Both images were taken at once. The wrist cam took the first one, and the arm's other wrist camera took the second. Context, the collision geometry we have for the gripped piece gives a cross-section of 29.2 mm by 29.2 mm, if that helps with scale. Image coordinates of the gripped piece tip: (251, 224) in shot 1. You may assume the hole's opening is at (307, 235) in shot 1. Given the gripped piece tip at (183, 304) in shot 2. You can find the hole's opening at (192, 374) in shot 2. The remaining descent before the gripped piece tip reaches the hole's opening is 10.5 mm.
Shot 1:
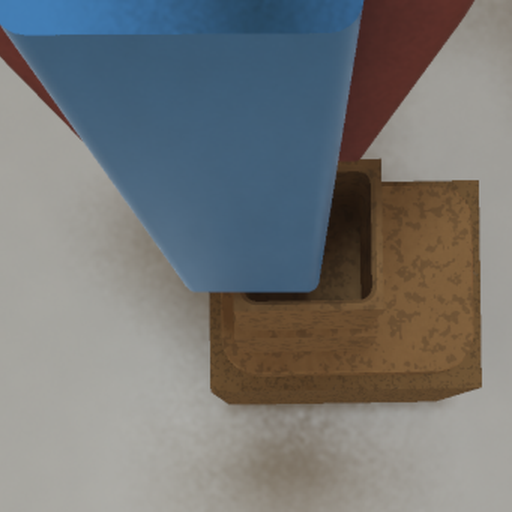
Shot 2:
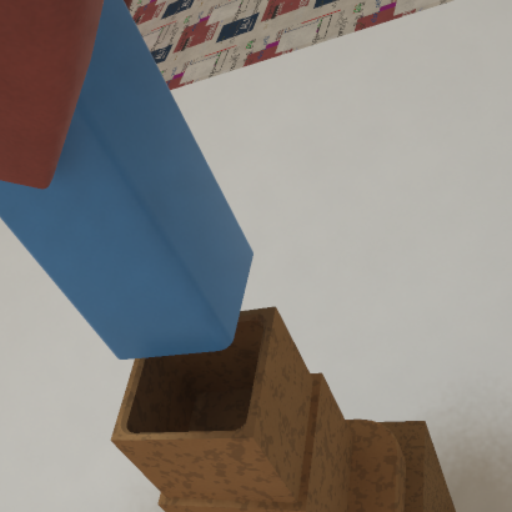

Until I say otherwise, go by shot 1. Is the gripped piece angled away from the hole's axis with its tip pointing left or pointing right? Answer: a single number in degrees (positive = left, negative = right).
0

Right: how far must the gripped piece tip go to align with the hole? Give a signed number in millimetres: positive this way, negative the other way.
12.2

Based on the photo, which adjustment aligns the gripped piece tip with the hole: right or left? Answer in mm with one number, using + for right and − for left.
12.2

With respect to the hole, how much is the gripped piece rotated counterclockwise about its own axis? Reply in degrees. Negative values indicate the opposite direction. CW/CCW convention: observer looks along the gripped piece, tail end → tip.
-1

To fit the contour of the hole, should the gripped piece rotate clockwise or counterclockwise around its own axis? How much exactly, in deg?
Counterclockwise, 1°

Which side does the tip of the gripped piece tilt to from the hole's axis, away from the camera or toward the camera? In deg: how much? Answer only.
Away, 1°

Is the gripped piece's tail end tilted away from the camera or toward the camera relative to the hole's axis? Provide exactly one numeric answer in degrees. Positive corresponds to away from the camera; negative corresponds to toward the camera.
-1

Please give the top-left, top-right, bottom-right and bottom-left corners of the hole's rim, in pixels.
(241, 172), (370, 169), (372, 298), (243, 301)

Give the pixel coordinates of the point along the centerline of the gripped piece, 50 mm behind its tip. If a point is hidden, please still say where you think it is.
(233, 134)

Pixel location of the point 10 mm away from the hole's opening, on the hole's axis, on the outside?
(308, 222)

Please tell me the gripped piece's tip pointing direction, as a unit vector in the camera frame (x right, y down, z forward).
[0.02, -0.02, 1.00]

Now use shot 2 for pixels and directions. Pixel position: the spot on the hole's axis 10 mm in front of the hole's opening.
(173, 348)

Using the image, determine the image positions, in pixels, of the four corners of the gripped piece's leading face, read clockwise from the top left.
(144, 267), (255, 246), (231, 349), (112, 360)

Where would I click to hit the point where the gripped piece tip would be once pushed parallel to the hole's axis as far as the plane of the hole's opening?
(201, 332)

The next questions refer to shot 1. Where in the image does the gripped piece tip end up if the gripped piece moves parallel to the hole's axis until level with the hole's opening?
(253, 237)
